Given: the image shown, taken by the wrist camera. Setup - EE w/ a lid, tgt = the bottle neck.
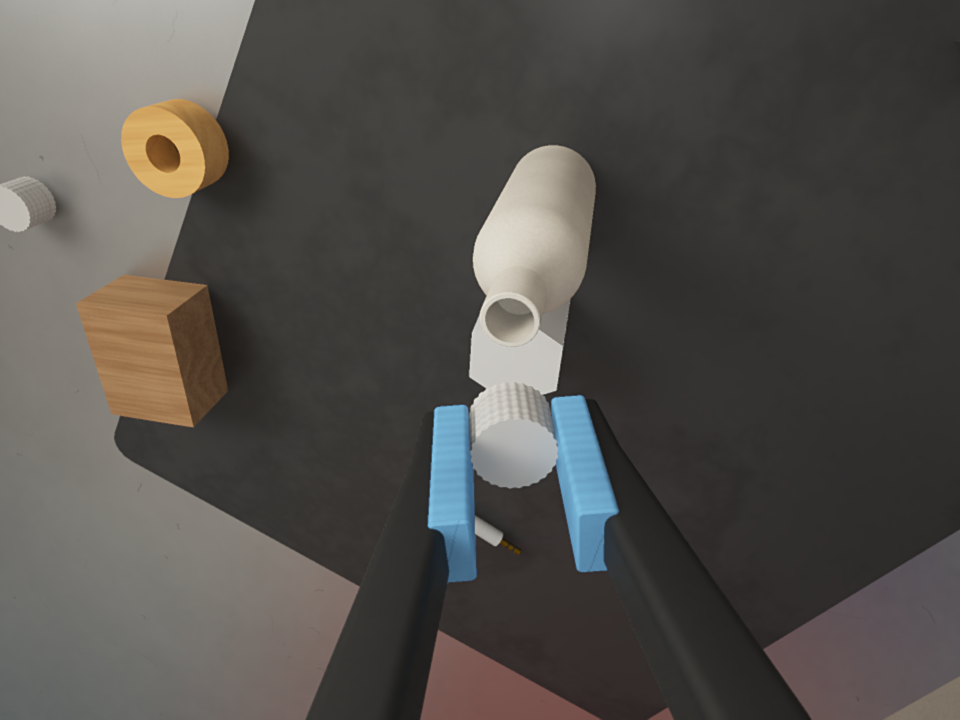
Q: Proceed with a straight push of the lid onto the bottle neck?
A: No. Swing the lid's tail end 12.0° left and 3.2° to the far side, pivoting on its leading end. Move the lid 6.4 mm left and 23.6 mm to the near side. Then guide it straight on.

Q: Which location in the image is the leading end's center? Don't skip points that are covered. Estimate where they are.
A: (509, 416)

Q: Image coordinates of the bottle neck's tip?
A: (509, 320)

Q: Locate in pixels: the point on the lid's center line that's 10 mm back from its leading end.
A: (512, 441)

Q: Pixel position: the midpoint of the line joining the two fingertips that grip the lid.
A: (511, 427)

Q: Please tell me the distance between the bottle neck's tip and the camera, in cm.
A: 15.1 cm

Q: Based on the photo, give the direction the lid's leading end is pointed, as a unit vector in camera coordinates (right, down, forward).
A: [-0.03, -0.51, 0.86]

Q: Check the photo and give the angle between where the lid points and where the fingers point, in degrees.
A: 0.0°

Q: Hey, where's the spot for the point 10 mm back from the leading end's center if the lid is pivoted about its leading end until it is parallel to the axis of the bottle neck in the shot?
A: (503, 440)
